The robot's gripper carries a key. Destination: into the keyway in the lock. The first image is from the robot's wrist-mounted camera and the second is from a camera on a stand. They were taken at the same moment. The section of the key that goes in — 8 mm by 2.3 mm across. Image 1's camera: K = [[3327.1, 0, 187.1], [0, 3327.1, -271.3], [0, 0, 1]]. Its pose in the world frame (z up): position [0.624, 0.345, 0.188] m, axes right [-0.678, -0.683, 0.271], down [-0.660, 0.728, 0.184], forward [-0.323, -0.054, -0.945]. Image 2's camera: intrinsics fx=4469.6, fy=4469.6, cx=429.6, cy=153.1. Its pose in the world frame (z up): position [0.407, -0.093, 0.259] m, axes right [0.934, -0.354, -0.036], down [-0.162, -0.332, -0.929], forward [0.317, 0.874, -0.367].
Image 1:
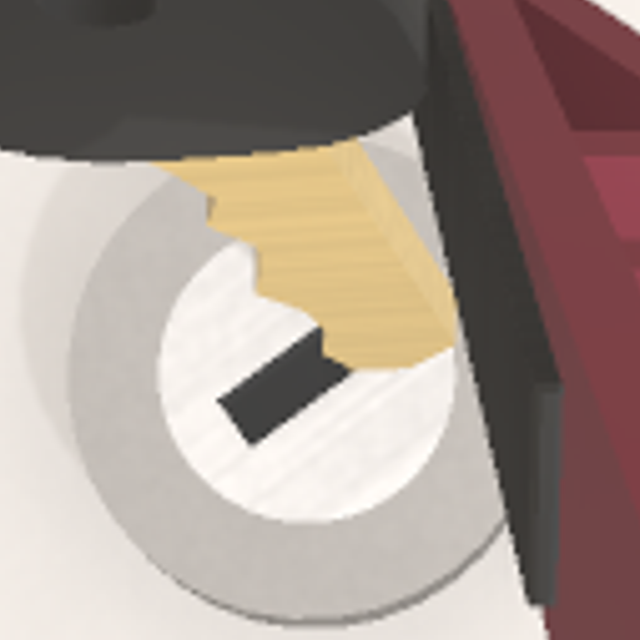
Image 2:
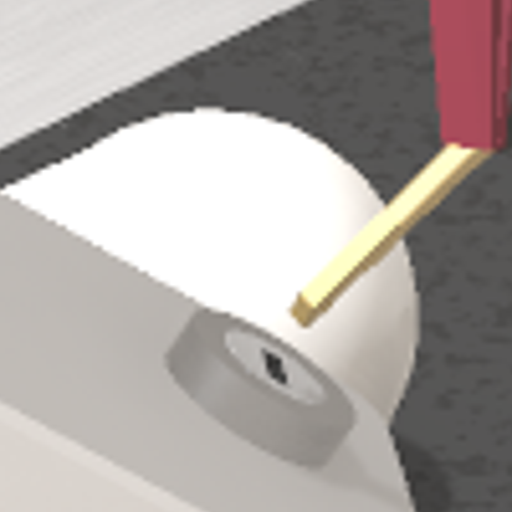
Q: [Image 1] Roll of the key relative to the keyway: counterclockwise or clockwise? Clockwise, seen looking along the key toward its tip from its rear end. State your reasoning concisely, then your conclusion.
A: Across its tip, its midline runs from (355,346) to (407,343)
Matched to the keyway, that would run from (360,361) to (403,328)
So it's rolled about 35° clockwise
Answer: Clockwise
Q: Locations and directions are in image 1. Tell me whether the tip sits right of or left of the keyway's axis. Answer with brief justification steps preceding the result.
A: Tip at (381,345), keyway at (306,370)
Gap along the axis ≈ 7.2 mm
Pushed straight in, it lands at (386,367)
Its miss has a component of 80.1 px right
Scale that way ≈ 21.3 px/mm
Offset = 80.1 / 21.3 = 3.8 mm
Answer: Right
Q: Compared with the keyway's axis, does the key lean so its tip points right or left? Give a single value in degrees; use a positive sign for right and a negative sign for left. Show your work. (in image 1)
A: Tip at (381,345)
30 mm back along its center line: (211,110)
If it were straight, that would be at (356,222)
The difference has a component of 145.8 px left
At about 27.15 px/mm, that's 145.8 / 27.15 = 5.4 mm
Its rear end leans asin(5.4 / 30) = 10° that way, so its tip points right
Answer: +10
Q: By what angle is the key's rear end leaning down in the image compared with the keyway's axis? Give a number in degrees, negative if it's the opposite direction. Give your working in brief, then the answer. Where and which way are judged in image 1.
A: Tip at (381,345)
30 mm back along its center line: (211,110)
If it were straight, that would be at (356,222)
The difference has a component of 118.7 px up in the image
At about 26.87 px/mm, that's 118.7 / 26.87 = 4.4 mm
Its rear end leans asin(4.4 / 30) = 8° that way, so its tip points down in the image
Answer: -8
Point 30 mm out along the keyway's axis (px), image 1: (266,260)
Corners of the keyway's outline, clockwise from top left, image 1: (216,400), (361,294), (396,341), (251,448)
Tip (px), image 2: (297,320)
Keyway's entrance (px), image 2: (275,367)
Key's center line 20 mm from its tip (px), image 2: (422,198)
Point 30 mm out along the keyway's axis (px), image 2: (419,158)
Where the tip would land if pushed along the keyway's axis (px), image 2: (262,370)
